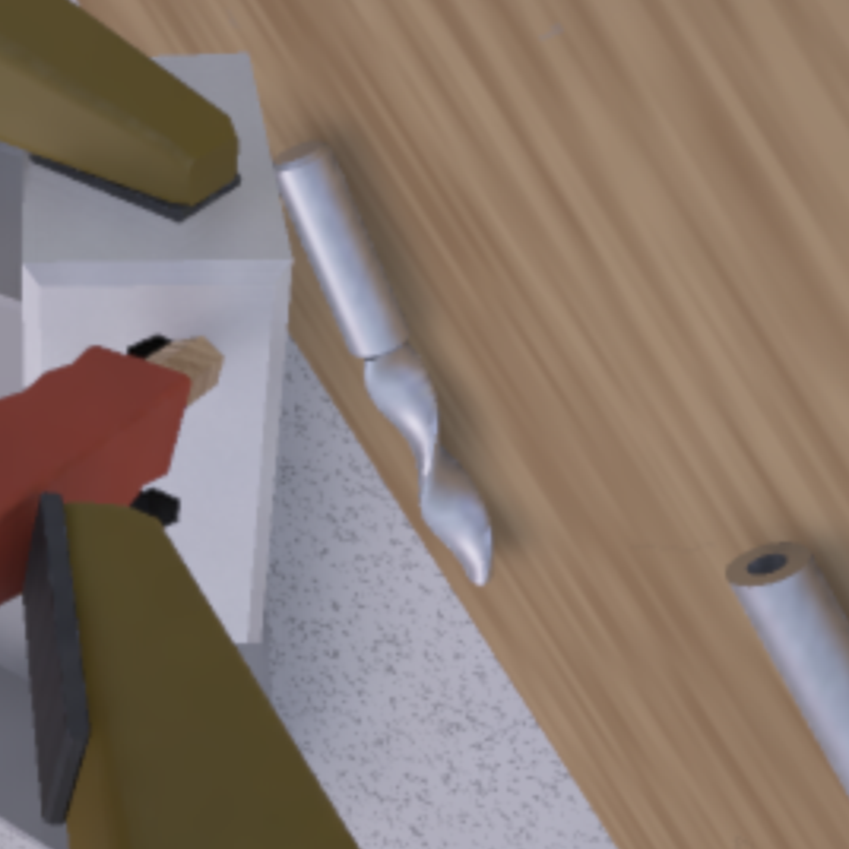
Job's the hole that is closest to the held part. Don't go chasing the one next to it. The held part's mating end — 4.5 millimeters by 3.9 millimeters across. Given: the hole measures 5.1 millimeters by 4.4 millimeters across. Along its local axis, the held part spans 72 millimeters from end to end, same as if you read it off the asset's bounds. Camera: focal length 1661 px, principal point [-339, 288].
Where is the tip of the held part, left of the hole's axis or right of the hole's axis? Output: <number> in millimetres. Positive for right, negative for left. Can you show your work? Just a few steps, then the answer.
Tip at [196, 362], hole at [156, 359]
Gap along the axis ≈ 1.3 mm
Pushed straight in, it lands at [195, 352]
Its miss has a component of 39.3 px right
Scale that way ≈ 13.59 px/mm
Offset = 39.3 / 13.59 = 2.9 mm
Answer: +2.9
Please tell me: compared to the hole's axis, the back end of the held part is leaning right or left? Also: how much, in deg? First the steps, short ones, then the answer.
Tip at [196, 362]
30 mm back along its center line: [48, 465]
If it were straight, that would be at [231, 656]
The difference has a component of 161.0 px left
At about 16.87 px/mm, that's 161.0 / 16.87 = 9.5 mm
Its back end leans asin(9.5 / 30) = 18° that way, so its tip points right
Answer: 18° left
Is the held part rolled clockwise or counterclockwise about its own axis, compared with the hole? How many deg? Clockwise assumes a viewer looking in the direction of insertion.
9° clockwise
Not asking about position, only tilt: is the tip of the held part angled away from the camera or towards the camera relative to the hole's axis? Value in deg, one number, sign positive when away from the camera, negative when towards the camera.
+26
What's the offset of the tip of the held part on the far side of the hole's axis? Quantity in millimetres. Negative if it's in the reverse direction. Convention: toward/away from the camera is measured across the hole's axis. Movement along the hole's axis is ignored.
-0.4
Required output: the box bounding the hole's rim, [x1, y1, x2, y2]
[126, 335, 186, 384]
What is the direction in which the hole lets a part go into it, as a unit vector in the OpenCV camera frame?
[0.19, -0.57, 0.80]
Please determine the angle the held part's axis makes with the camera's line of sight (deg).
21
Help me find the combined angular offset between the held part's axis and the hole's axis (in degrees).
31
